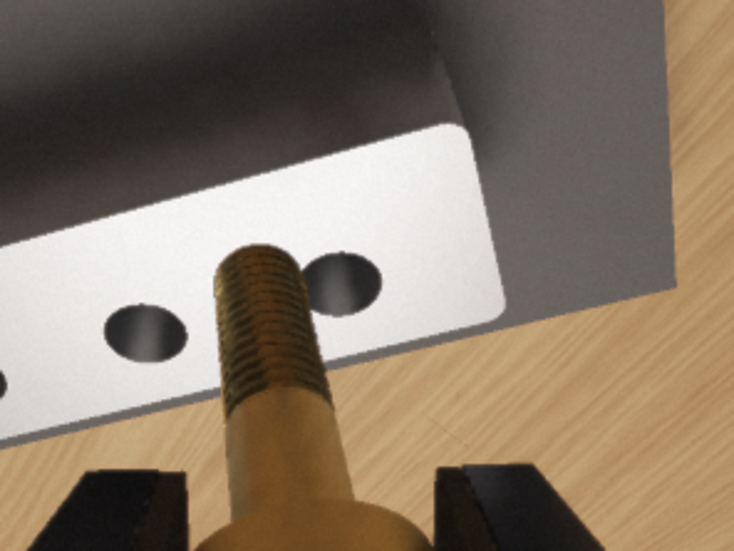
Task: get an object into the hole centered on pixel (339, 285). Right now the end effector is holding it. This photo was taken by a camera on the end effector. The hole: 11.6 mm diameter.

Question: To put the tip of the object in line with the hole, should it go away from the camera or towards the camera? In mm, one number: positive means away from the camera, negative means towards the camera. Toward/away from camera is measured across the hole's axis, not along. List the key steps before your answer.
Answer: Tip at (257, 279), hole at (339, 285)
Gap along the axis ≈ 15.5 mm
Pushed straight in, it lands at (259, 196)
Its miss has a component of 91.7 px towards the camera
Scale that way ≈ 6.22 px/mm
Offset = 91.7 / 6.22 = 14.7 mm
Final answer: 14.7

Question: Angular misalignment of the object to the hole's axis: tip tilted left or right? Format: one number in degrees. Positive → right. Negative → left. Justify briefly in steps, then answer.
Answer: Tip at (257, 279)
30 mm back along its center line: (290, 493)
If it were straight, that would be at (252, 519)
The difference has a component of 40.0 px right
At about 12.52 px/mm, that's 40.0 / 12.52 = 3.2 mm
Its rear end leans asin(3.2 / 30) = 6° that way, so its tip points left
Final answer: -6

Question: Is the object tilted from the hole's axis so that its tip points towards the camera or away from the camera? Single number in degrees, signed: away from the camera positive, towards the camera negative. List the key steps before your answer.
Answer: If it were straight, the object would be seen about 40° from end-on
It's seen about 35° from end-on
Its rear end leans 40 - 35 = 5° towards the camera, so its tip points away from the camera
Final answer: 5

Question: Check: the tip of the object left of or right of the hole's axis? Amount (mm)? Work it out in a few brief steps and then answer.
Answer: Tip at (257, 279), hole at (339, 285)
Gap along the axis ≈ 15.5 mm
Pushed straight in, it lands at (259, 196)
Its miss has a component of 76.1 px left
Scale that way ≈ 7.87 px/mm
Offset = 76.1 / 7.87 = 9.7 mm
Final answer: left, 9.7 mm
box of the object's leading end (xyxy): [213, 241, 301, 314]
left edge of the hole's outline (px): (296, 287)
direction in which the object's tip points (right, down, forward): [-0.15, -0.55, 0.82]
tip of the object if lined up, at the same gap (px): (347, 370)
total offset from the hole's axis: 17.6 mm
